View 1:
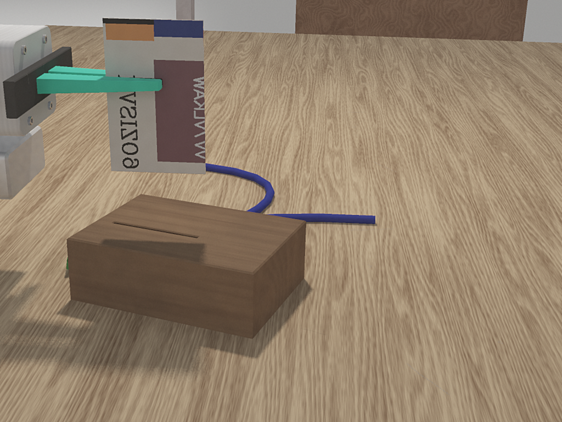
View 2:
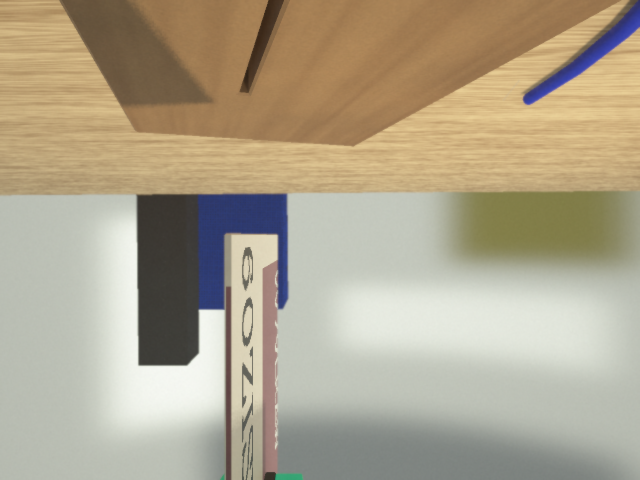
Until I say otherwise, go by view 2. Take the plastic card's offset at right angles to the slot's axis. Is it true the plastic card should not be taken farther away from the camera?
Yes
